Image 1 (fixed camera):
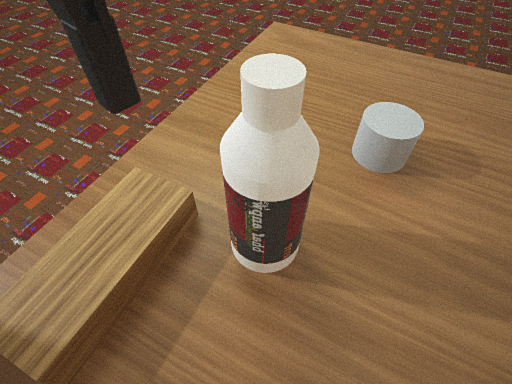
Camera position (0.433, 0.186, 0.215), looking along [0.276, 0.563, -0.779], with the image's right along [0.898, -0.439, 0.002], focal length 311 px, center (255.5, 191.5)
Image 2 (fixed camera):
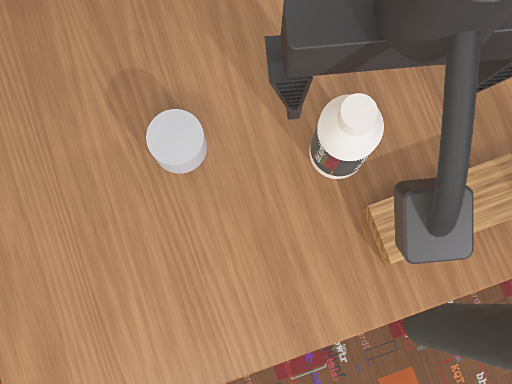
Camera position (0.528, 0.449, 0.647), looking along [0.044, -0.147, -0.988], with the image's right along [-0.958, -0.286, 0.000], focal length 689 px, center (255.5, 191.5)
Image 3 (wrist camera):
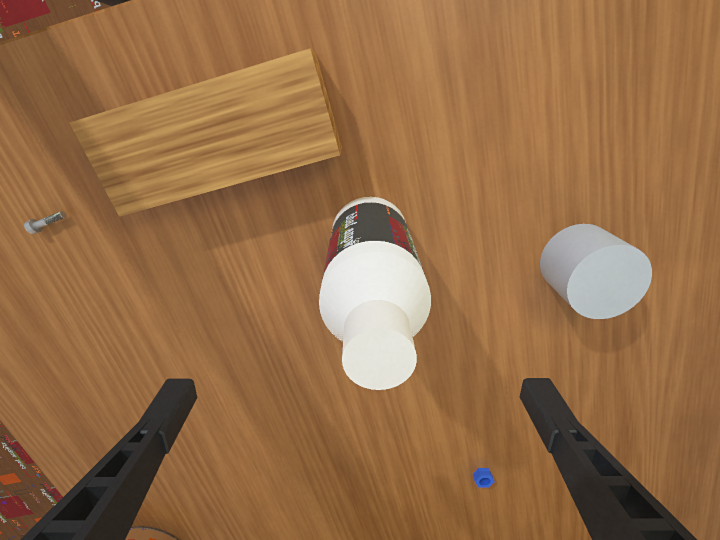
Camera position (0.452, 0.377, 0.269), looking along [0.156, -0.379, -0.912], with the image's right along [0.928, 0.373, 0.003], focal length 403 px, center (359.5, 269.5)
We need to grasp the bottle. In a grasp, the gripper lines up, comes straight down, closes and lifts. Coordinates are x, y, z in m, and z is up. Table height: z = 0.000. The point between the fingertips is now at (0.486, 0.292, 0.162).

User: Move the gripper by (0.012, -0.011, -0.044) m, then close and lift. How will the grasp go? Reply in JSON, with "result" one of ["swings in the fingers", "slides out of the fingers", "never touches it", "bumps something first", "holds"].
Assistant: {"result": "slides out of the fingers"}
